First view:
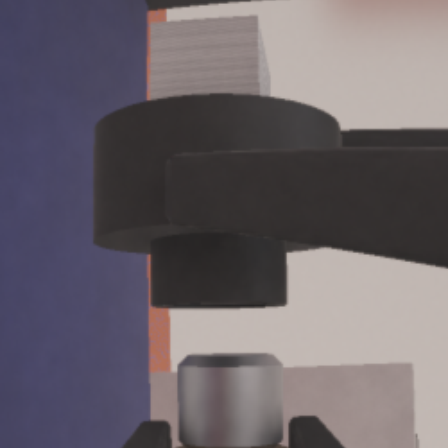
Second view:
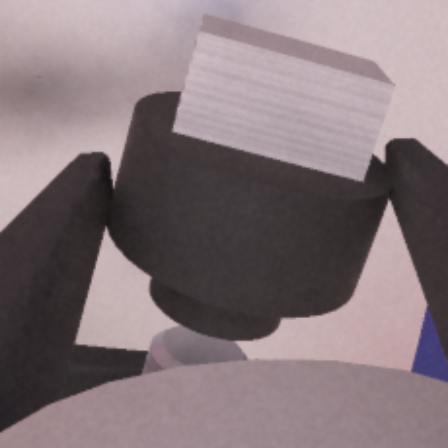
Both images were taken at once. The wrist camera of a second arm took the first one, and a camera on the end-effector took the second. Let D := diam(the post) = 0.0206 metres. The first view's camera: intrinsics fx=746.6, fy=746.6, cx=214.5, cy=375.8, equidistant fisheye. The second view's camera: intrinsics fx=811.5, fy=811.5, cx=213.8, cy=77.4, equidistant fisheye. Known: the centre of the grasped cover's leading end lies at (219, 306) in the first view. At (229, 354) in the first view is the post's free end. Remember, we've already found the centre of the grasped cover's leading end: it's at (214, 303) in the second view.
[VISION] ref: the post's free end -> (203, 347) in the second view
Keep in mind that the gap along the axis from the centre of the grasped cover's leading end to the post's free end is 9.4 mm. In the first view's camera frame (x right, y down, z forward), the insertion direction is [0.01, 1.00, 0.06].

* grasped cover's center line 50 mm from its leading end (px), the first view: (216, 63)
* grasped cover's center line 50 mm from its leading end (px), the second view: (290, 61)
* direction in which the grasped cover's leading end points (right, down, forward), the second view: [-0.27, 0.94, 0.22]
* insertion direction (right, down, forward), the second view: [-0.26, 0.94, 0.22]
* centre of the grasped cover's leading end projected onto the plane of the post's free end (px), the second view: (202, 342)
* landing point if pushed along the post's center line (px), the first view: (219, 354)

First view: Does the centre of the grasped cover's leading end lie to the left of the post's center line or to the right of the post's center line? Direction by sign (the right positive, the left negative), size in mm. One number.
-2.0

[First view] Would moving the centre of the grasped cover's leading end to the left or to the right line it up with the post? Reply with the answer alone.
right
